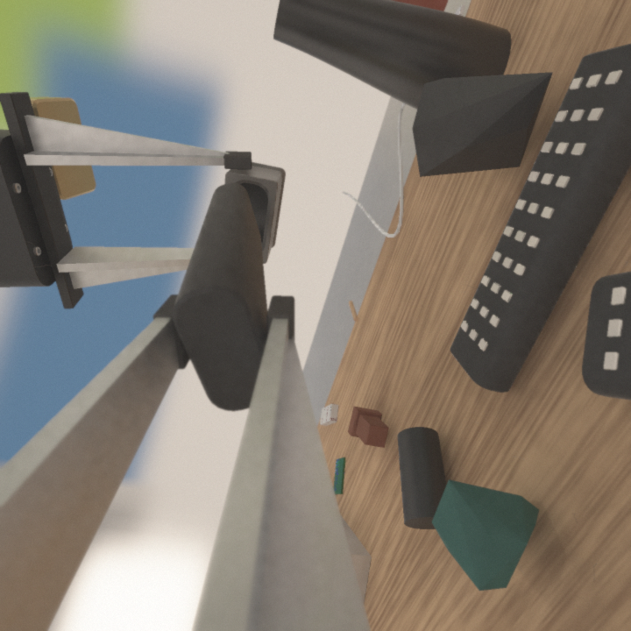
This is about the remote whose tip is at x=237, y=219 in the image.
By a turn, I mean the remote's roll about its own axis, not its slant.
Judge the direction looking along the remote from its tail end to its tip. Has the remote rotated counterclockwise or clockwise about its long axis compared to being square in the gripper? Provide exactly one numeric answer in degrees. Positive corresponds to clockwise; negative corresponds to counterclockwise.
-13
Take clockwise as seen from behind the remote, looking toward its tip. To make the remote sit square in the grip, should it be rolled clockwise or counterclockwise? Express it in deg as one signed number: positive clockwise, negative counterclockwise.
13
